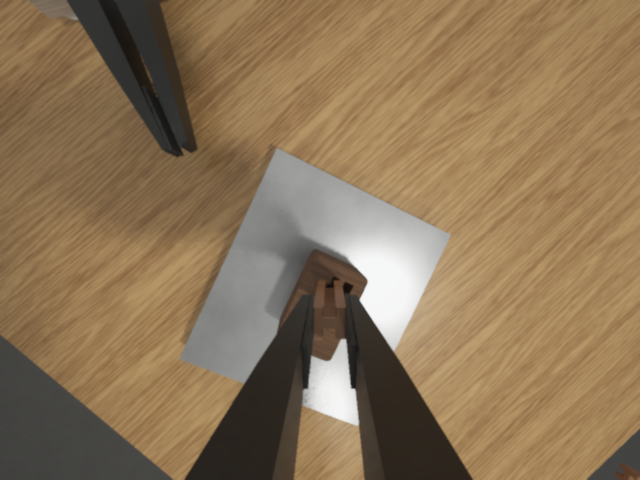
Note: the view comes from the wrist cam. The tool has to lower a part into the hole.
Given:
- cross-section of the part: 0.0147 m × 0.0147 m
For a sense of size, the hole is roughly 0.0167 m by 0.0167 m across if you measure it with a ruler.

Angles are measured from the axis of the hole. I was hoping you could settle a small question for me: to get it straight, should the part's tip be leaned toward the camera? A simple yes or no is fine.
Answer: Yes
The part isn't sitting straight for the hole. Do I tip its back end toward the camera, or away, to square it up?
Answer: Away
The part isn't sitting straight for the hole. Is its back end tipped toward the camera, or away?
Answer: Toward
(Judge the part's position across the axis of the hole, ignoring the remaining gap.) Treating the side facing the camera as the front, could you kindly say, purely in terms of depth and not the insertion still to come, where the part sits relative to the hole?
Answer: In front of it
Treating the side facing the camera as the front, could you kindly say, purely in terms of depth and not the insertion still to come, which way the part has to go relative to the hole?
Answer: Toward the back
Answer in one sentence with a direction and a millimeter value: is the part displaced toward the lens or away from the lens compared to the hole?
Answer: It is displaced 3 mm toward the lens.
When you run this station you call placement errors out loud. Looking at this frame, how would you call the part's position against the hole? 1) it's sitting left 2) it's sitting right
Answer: 1
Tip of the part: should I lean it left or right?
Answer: Left.
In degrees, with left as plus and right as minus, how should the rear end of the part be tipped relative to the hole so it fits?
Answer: -4°
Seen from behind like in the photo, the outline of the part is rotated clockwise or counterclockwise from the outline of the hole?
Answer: counterclockwise
